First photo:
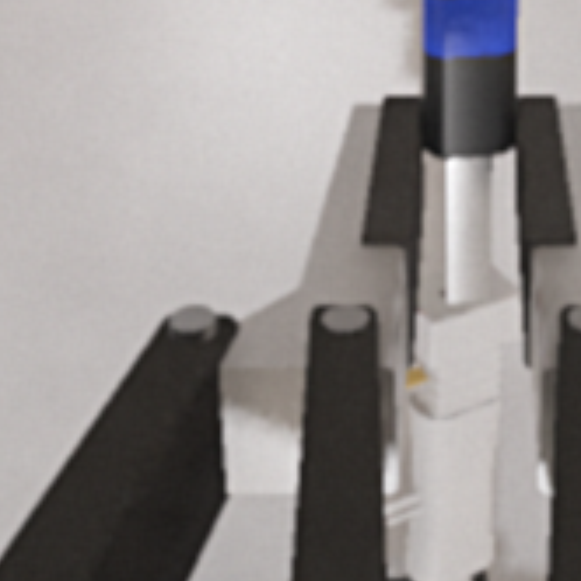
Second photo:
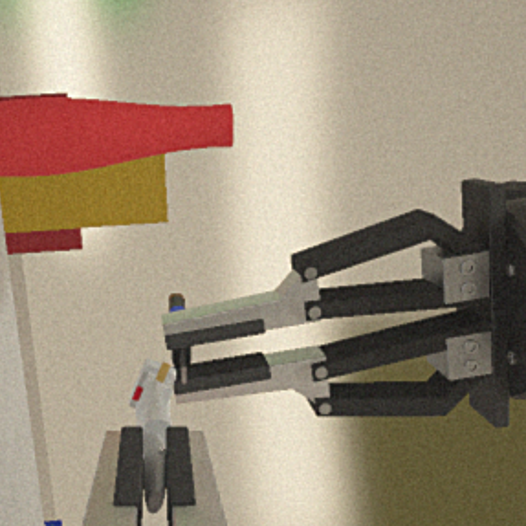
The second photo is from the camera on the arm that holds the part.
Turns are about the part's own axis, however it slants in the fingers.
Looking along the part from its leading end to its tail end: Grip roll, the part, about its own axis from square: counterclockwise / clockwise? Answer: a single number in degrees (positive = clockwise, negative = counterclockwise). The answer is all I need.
-22
